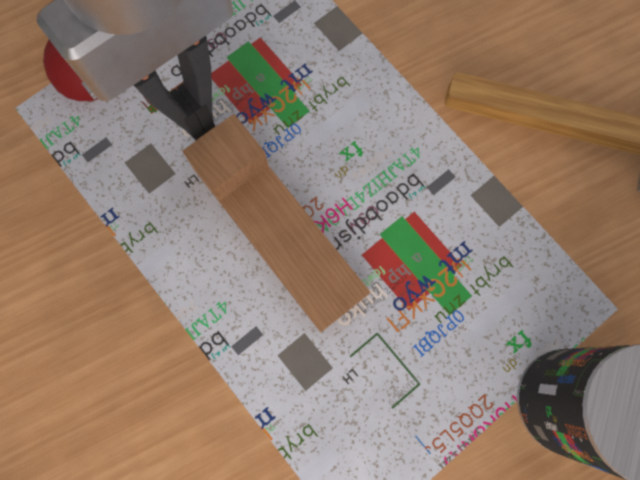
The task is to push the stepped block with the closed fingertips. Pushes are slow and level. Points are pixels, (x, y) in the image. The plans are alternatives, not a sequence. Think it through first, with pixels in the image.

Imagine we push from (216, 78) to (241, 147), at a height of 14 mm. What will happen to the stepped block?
Center of mass: (263, 207)
Looking along the push, its line passes 1 mm left of the center of mass.
That leaves almost no lever to turn it.
Answer: It slides along with almost no turn.

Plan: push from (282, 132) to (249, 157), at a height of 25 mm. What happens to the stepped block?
Center of mass: (263, 207)
Looking along the push, its line passes 33 mm right of the center of mass.
Pushing on the right turns it counterclockwise.
Answer: It slides, and turns counterclockwise by about 10° (seen from above).
